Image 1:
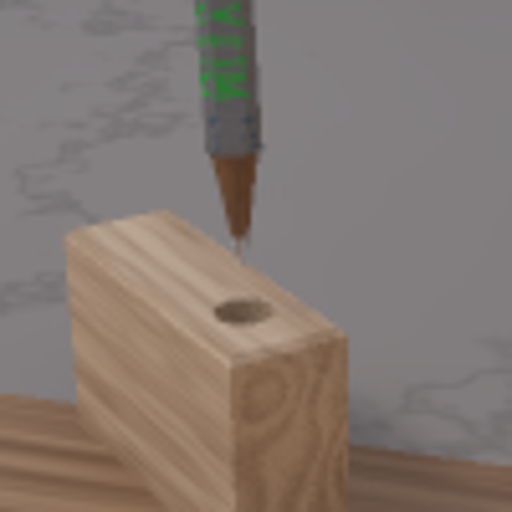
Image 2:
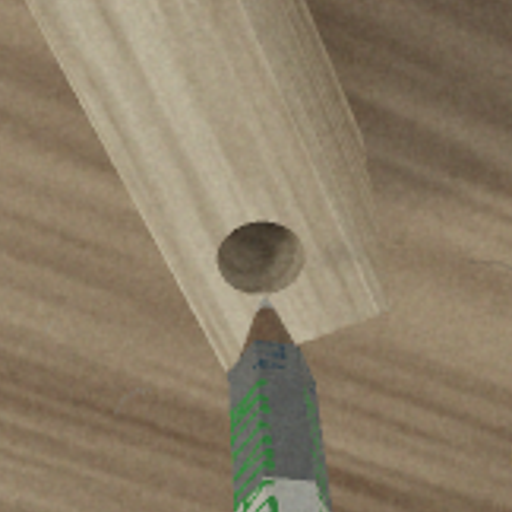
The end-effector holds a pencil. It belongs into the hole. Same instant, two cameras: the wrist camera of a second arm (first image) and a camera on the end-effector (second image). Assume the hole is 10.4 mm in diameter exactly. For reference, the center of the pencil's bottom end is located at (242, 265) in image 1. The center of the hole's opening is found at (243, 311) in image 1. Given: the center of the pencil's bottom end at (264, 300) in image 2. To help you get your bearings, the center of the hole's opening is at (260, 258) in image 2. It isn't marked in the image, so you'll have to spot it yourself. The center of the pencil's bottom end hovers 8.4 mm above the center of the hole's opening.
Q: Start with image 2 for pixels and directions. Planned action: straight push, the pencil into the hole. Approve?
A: No. Swing the pencil's rear end 12° to the far side, pivoting on its leading end. Then slide it straight in.
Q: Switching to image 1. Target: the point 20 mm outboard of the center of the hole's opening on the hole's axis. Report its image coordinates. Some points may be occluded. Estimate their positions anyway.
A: (240, 200)
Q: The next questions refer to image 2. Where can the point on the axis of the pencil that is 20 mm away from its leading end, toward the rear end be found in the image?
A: (272, 382)
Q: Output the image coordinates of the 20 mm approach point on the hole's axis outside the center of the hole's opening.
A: (270, 366)
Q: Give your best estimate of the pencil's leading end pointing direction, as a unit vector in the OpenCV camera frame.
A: [-0.02, -0.54, 0.84]
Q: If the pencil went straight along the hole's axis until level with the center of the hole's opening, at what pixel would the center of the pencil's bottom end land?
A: (260, 256)
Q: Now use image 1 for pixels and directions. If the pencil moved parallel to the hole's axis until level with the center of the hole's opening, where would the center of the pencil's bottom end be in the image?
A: (243, 311)
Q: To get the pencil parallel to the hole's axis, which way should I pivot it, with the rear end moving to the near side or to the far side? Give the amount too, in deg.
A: near side, 12°
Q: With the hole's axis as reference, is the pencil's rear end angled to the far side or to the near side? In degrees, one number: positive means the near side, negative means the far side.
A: -12
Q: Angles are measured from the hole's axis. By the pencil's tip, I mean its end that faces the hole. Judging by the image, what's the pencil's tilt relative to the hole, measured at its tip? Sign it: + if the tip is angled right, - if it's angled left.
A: 2°
